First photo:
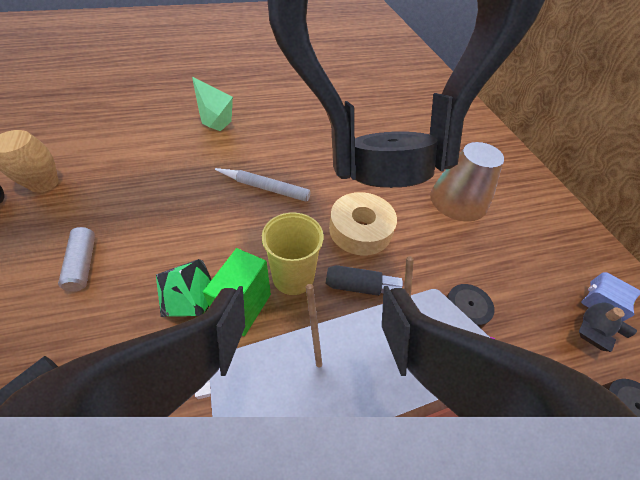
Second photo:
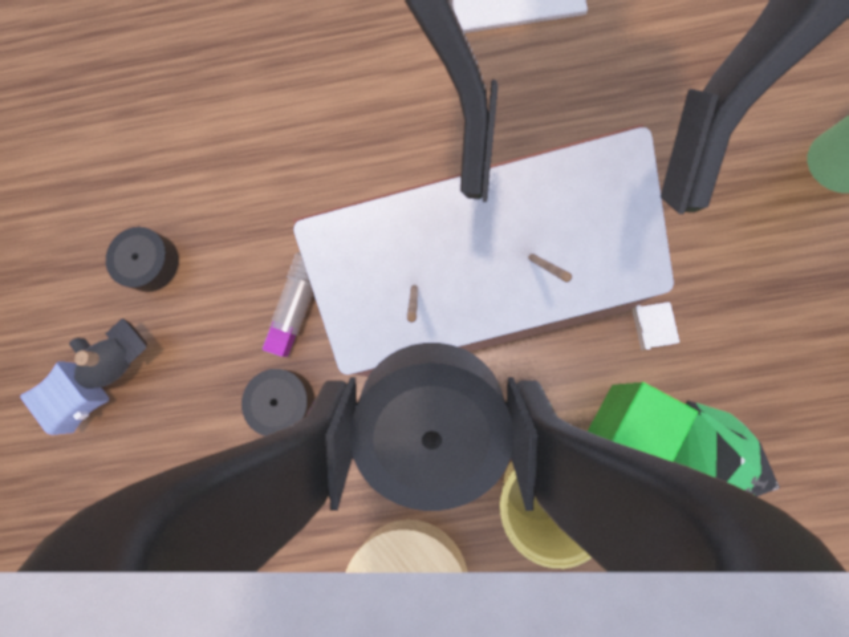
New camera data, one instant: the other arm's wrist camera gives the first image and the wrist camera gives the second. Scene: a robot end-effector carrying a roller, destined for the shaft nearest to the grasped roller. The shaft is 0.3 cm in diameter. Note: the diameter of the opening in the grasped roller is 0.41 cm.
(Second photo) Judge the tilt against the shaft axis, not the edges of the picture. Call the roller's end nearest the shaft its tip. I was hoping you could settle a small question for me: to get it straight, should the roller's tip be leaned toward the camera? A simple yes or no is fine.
No
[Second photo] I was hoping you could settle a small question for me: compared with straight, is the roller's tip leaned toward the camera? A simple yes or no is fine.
Yes
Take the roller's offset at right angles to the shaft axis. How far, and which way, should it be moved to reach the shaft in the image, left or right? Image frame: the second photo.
5 mm left
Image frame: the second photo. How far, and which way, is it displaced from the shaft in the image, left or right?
5 mm right
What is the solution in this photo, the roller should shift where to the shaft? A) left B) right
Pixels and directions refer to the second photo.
A
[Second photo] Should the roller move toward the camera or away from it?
toward
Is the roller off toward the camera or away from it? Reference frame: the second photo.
away
